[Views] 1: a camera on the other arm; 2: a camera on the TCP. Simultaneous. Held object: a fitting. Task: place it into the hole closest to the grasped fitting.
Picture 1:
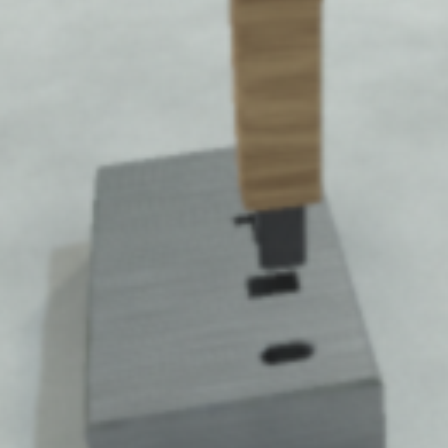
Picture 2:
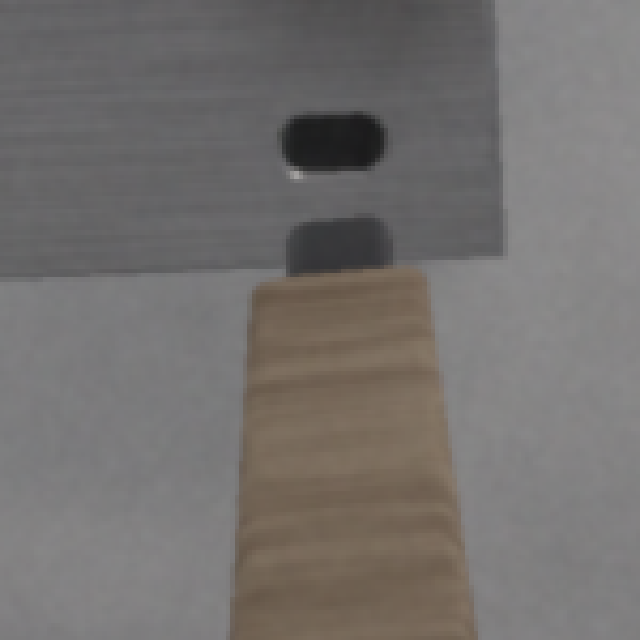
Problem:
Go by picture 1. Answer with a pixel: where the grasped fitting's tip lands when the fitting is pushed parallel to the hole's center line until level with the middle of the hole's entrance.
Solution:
[291, 346]

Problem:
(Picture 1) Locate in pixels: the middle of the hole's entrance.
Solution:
[286, 351]

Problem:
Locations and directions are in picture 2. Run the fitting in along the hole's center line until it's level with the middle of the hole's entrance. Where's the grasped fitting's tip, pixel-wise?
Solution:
[344, 134]

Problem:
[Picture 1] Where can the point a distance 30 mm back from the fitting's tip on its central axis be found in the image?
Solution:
[276, 59]

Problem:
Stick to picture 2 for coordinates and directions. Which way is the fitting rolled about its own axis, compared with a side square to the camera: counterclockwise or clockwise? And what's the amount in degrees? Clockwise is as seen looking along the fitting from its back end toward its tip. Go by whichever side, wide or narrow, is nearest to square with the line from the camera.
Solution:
Counterclockwise, 2°

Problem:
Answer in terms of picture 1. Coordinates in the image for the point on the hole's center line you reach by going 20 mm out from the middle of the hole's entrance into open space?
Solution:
[273, 237]

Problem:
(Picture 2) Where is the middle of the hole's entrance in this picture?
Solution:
[333, 146]

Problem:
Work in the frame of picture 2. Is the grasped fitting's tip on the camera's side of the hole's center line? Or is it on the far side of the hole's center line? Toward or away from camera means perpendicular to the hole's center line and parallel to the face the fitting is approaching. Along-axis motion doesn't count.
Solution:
Camera's side

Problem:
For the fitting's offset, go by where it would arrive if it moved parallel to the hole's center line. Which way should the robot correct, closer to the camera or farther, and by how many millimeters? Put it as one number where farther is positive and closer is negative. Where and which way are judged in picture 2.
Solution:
+1.0 mm

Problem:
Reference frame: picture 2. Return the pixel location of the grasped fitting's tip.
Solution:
[338, 241]

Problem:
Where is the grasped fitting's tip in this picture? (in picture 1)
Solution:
[282, 262]

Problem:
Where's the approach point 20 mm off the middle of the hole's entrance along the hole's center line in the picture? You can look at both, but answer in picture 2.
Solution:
[322, 297]

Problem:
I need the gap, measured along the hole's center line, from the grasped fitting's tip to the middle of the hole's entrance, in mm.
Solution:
15.2 mm

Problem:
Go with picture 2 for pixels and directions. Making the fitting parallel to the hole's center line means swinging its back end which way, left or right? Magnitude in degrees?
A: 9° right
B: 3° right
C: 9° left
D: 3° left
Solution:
D

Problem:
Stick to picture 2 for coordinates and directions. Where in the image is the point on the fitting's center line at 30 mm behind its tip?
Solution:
[352, 584]

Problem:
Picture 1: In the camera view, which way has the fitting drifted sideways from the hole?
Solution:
To the right

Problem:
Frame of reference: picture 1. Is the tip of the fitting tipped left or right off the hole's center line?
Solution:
Left
